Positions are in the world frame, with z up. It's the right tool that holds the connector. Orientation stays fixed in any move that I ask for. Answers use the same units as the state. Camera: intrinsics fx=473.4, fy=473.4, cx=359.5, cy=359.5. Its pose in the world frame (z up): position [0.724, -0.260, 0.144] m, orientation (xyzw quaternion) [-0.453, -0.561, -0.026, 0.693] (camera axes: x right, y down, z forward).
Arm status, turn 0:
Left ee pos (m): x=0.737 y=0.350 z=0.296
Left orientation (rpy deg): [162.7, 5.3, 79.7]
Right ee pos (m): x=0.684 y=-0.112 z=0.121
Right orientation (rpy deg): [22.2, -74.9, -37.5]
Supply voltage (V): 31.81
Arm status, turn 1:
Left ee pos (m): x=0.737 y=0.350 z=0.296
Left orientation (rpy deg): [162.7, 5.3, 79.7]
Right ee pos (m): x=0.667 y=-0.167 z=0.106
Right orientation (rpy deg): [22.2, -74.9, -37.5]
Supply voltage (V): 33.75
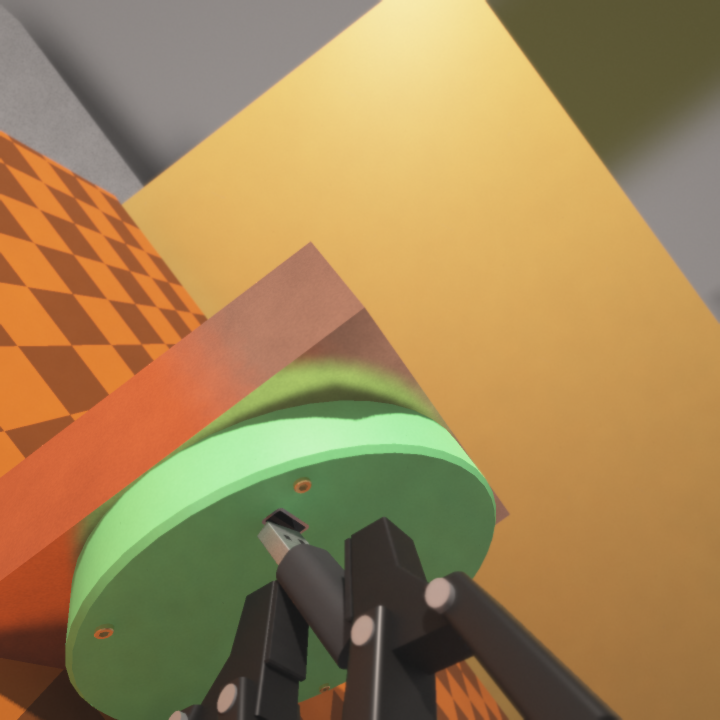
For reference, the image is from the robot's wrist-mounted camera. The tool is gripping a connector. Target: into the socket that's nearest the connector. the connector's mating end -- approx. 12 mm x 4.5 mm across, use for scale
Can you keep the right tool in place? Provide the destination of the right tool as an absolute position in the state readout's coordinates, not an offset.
x=0.667 y=-0.167 z=0.106
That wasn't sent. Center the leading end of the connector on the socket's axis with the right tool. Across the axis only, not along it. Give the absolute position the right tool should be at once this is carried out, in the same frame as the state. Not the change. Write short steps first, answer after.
Now at x=0.667 y=-0.167 z=0.106
Move by x=0.000 y=0.003 z=0.001
x: 0.667 + 0.000 = 0.667
y: -0.167 + 0.003 = -0.164
z: 0.106 + 0.001 = 0.107
Answer: x=0.667 y=-0.164 z=0.107
